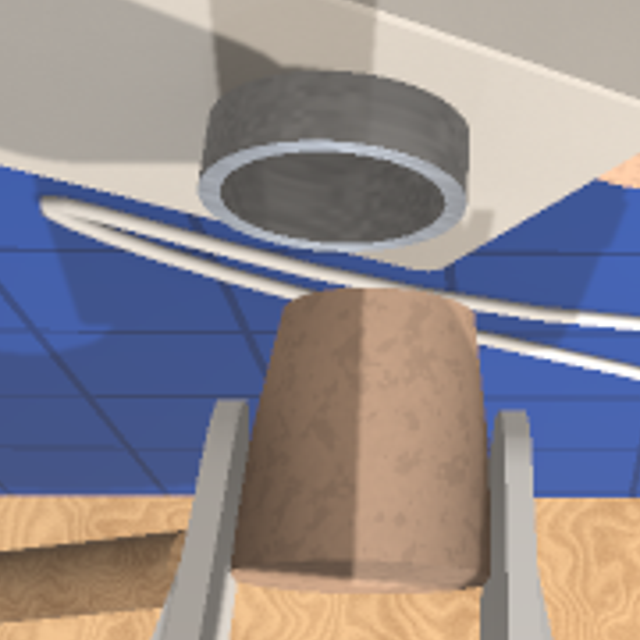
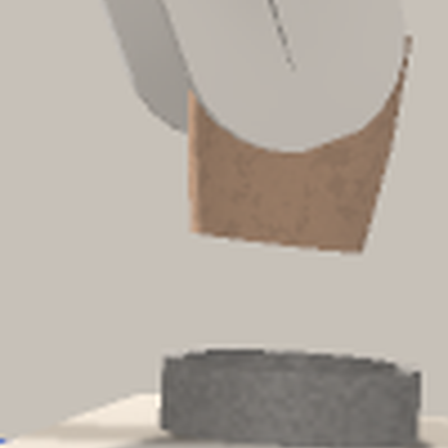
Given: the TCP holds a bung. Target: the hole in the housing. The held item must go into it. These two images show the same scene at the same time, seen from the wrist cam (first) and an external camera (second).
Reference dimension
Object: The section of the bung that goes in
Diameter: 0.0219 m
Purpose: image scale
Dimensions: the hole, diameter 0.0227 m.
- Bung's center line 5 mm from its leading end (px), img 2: x=282, y=195
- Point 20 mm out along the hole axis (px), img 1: x=313, y=399
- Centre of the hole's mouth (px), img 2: x=292, y=361
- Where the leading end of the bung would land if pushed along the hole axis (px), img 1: x=388, y=199

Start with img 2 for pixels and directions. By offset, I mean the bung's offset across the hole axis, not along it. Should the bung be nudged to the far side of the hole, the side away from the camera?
No

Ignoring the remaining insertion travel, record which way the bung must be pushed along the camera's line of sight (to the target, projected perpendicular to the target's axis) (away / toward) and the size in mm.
Toward, 5.0 mm
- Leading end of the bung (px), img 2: x=276, y=242

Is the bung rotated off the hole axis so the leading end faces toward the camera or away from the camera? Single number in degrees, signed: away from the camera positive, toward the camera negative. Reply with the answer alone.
-1
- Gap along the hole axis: 12.0 mm
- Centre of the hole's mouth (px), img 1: x=333, y=200
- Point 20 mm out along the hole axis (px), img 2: x=303, y=169
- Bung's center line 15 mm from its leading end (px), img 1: x=367, y=479

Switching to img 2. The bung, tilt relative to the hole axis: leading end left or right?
Left
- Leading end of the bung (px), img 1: x=379, y=315
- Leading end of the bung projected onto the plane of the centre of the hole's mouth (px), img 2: x=269, y=355
